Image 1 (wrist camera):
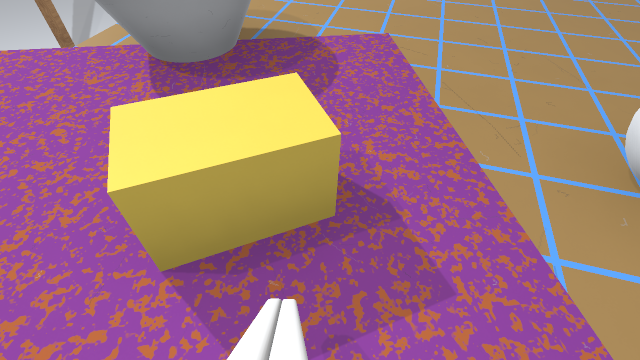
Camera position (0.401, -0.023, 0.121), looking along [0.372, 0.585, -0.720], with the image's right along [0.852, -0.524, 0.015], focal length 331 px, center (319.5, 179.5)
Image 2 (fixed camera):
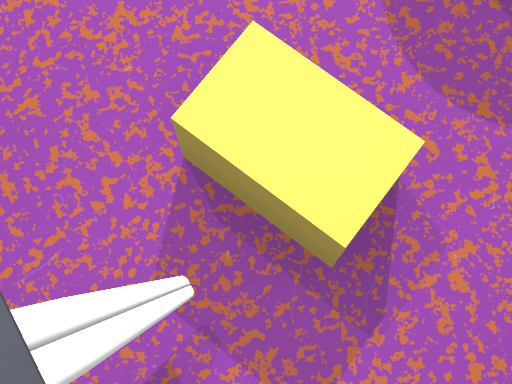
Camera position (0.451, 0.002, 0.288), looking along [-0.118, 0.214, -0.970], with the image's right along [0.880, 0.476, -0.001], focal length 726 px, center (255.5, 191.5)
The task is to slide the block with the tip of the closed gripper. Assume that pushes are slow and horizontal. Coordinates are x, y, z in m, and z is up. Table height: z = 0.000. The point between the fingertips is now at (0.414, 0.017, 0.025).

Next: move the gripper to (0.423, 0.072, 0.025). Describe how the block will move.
It slides along with almost no turn.

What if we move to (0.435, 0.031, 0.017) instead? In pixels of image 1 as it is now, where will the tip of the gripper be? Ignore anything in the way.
(318, 252)

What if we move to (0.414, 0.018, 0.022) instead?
(281, 307)

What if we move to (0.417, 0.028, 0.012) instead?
(278, 289)

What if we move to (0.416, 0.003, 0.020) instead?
(311, 351)
